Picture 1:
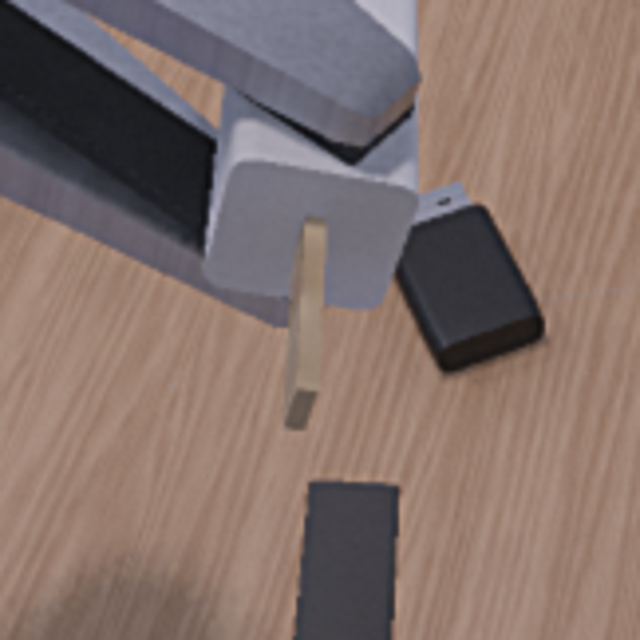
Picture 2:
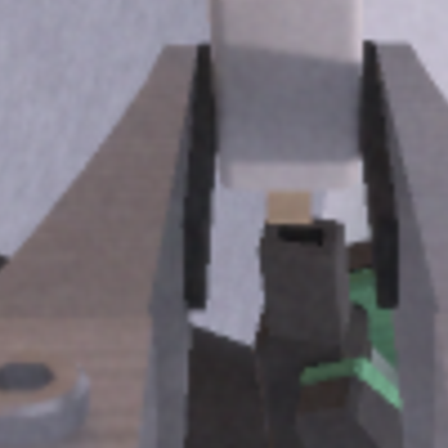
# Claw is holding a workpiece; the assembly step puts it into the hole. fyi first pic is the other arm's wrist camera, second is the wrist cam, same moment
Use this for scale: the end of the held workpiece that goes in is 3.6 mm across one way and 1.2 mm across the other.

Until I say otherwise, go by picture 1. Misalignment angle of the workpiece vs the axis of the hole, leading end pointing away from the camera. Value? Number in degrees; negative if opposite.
3.8

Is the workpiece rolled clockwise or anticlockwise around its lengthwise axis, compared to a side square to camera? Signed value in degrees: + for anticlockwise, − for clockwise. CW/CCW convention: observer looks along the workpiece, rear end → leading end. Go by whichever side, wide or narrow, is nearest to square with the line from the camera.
10.2

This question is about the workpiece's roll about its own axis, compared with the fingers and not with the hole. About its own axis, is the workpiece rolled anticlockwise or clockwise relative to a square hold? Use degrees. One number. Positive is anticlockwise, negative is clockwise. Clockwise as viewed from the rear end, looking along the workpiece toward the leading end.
0.1

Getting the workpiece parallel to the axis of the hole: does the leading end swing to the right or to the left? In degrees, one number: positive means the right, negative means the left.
-2.4

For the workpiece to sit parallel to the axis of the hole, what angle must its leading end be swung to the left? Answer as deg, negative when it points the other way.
2.4

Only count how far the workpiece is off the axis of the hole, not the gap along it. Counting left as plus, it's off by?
3.1 mm

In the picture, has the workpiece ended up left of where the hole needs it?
Yes
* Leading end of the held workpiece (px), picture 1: [300, 410]
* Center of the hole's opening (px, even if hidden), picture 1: [353, 520]
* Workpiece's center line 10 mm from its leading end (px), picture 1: [307, 266]
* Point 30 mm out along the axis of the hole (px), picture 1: [381, 129]
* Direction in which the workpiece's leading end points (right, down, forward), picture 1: [0.02, 0.70, -0.71]
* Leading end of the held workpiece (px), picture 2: [289, 217]
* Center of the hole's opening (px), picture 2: [300, 234]
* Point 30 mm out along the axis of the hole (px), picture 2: [275, 2]
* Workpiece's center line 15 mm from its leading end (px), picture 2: [287, 111]
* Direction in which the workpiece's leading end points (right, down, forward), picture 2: [0.03, 0.65, 0.76]
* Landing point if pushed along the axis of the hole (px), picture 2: [294, 265]
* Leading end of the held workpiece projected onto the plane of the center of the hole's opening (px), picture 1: [289, 516]

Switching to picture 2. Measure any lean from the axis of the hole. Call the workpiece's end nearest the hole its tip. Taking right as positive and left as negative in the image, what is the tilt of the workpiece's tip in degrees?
-3.1°
